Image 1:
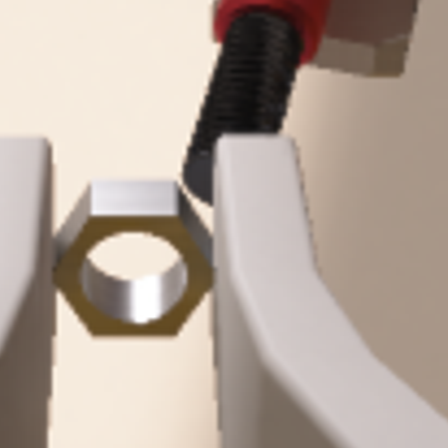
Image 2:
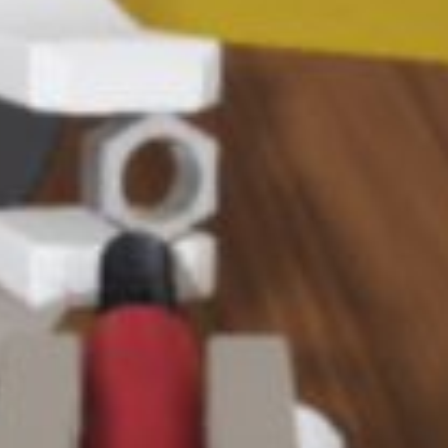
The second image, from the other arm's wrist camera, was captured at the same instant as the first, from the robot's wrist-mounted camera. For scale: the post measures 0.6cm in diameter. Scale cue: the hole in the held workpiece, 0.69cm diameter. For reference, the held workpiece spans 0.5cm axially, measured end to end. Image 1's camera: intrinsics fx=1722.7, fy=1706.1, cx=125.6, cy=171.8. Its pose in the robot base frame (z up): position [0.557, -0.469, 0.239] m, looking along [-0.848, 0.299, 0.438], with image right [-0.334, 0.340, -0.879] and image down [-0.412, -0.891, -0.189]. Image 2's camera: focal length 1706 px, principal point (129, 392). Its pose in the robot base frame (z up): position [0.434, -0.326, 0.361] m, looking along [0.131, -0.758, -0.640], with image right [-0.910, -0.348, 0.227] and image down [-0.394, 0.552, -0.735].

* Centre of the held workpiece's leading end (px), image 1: (133, 237)
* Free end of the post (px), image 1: (221, 184)
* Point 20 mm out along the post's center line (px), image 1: (150, 423)
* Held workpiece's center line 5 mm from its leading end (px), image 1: (133, 276)
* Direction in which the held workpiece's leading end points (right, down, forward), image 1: [0.00, -0.49, 0.87]
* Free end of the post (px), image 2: (135, 262)
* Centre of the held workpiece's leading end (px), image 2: (161, 179)
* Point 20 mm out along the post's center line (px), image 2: (132, 164)
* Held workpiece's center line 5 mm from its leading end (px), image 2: (137, 170)
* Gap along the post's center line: 4.6 mm
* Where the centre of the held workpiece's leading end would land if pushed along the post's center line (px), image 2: (162, 202)
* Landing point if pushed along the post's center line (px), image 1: (150, 188)
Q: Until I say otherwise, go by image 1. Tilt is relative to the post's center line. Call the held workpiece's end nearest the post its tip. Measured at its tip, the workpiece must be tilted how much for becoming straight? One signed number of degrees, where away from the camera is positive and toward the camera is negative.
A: -22.6°
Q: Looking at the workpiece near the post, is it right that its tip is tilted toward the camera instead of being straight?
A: No
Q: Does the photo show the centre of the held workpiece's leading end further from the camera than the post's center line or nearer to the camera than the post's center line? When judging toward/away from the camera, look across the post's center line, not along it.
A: Further
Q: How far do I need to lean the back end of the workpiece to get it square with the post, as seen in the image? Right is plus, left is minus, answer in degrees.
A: -9.9°
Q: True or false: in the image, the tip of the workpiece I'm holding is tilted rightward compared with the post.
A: False
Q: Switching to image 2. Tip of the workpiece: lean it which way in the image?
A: Left
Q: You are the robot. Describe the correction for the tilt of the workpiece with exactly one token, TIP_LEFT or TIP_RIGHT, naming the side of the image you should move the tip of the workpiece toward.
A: TIP_LEFT
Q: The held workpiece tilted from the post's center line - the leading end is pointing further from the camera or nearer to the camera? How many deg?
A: Nearer, 12.9°
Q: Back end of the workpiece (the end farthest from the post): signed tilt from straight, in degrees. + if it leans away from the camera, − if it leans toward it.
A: 12.9°
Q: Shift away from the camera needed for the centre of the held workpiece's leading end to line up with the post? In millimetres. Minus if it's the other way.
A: 4.9
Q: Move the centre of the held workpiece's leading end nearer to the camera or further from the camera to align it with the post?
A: Further
